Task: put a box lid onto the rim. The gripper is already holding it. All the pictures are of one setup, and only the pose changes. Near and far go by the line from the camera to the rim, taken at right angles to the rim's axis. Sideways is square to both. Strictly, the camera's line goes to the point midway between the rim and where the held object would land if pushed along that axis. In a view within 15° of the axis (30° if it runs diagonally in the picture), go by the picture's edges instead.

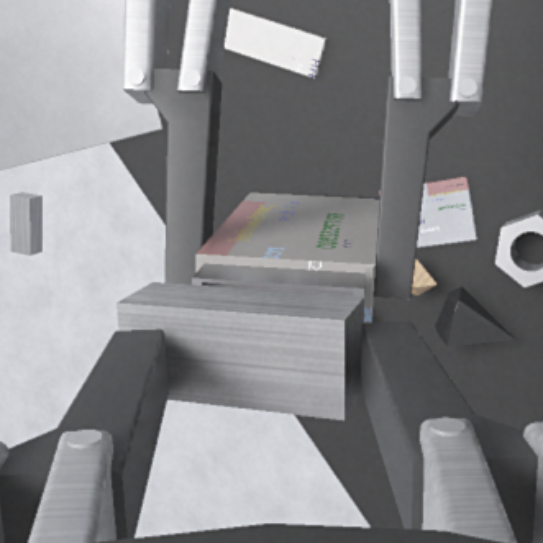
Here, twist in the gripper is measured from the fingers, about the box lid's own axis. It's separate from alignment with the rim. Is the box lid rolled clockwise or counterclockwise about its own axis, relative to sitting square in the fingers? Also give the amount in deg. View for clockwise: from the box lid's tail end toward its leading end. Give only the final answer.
0 deg
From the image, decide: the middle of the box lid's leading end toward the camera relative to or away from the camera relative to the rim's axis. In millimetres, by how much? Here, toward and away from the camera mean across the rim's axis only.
5.2 mm toward
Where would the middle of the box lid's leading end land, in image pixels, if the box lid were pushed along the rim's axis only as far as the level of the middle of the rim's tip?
(275, 290)
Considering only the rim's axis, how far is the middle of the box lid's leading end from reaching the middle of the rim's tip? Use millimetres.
31.3 mm

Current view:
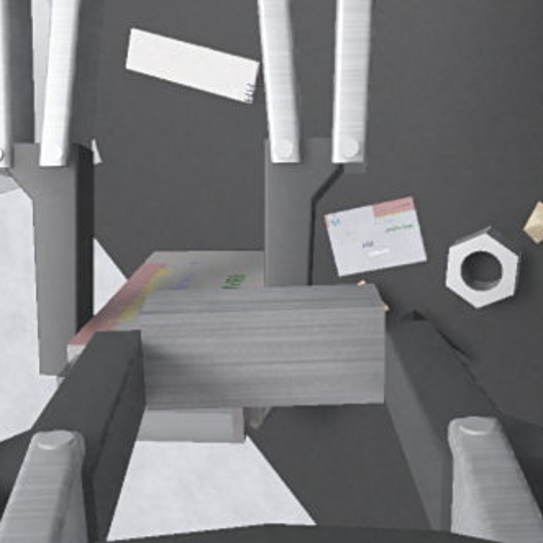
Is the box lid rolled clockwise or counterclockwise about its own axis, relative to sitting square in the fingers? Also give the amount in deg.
0 deg
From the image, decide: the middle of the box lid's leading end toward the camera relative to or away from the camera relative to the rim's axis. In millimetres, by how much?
29.1 mm toward
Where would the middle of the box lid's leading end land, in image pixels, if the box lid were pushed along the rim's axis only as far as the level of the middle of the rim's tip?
(265, 325)
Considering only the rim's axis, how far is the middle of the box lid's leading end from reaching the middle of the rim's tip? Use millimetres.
4.1 mm

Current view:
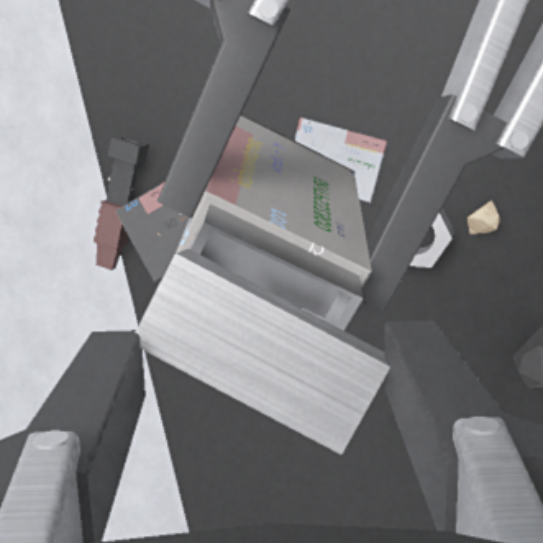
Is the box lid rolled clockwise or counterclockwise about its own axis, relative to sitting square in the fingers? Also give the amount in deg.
30 deg clockwise
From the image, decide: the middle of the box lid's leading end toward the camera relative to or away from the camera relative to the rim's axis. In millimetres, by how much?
0.2 mm away
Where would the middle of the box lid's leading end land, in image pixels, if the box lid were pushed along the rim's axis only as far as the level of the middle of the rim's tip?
(270, 288)
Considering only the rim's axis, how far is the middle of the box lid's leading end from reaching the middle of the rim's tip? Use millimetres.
27.6 mm

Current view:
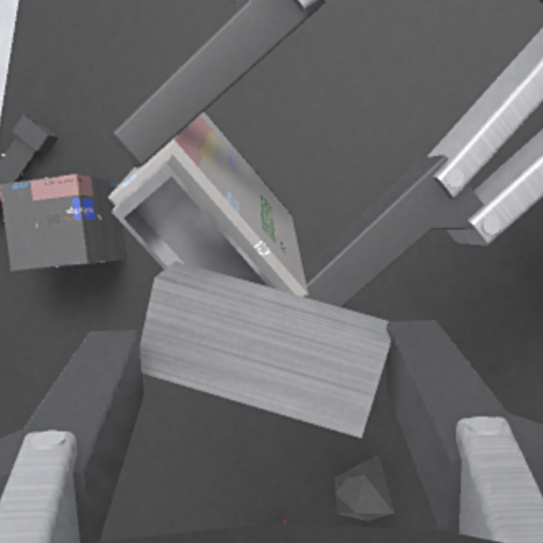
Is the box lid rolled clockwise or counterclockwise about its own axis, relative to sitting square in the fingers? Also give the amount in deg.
16 deg clockwise
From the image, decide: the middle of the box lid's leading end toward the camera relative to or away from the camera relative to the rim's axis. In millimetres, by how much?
12.5 mm away
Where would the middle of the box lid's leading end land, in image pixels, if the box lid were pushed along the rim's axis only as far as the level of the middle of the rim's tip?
(270, 324)
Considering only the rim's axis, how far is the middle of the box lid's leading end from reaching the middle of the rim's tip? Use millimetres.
Unclear when looking along the axis: probably 0 to 10 mm. A side view would settle it.

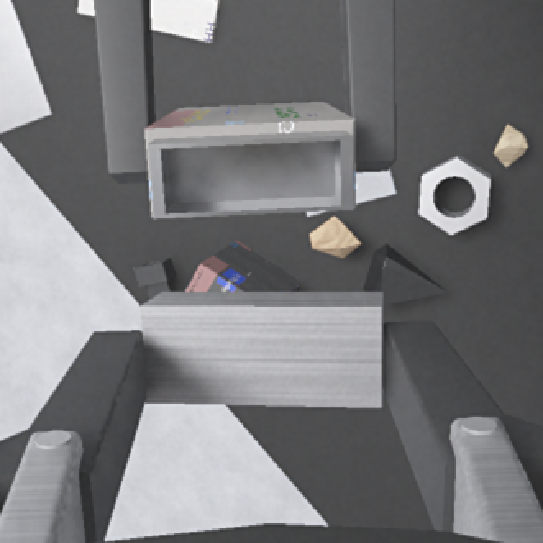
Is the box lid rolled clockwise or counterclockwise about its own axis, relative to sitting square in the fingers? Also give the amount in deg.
0 deg
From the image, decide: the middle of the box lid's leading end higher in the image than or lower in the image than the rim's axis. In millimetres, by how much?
31.8 mm lower
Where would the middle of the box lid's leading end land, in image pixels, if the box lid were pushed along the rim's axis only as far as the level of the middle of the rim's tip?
(271, 327)
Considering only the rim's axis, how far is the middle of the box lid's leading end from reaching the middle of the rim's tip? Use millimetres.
Unclear when looking along the axis: probably 0 to 10 mm. A side view would settle it.

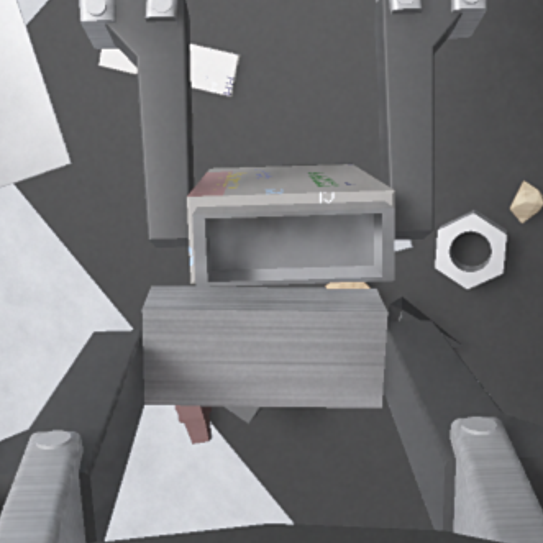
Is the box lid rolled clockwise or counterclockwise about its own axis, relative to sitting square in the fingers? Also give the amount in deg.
3 deg clockwise
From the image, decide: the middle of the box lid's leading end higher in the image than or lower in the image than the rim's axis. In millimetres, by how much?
16.6 mm lower
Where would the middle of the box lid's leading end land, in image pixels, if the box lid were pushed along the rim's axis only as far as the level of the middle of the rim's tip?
(263, 327)
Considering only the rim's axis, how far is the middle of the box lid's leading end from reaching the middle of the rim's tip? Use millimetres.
Unclear when looking along the axis: probably 0 to 7 mm. A side view would settle it.

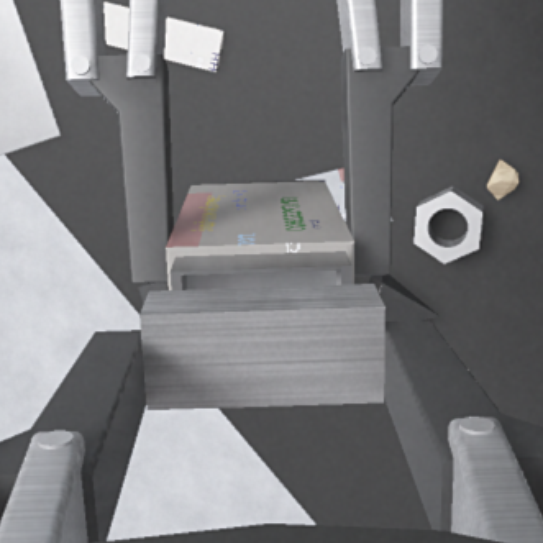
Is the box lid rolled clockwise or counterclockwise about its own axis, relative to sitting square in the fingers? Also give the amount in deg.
0 deg
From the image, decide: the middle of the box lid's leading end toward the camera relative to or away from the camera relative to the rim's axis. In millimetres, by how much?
0.0 mm
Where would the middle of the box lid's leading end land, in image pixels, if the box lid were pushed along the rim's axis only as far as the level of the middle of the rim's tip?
(262, 300)
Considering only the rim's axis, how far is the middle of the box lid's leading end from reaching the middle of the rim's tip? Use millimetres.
21.9 mm

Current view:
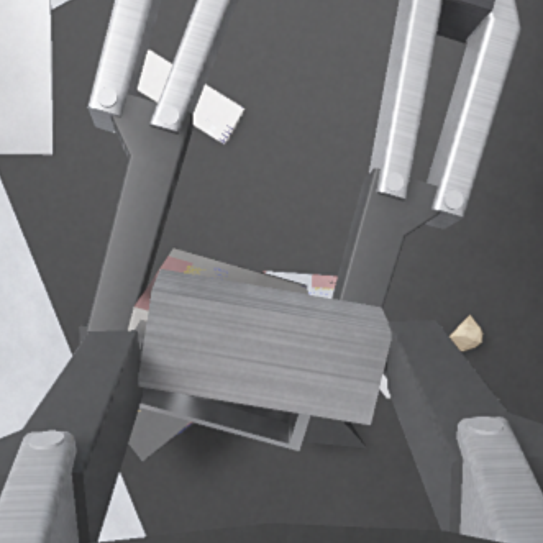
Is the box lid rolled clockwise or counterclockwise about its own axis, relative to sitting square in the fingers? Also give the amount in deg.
12 deg clockwise
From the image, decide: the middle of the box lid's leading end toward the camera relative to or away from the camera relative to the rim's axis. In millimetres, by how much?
15.3 mm toward
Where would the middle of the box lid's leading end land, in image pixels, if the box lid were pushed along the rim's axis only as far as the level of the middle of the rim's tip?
(263, 327)
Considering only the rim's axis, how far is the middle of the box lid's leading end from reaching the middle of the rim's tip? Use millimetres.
4.1 mm
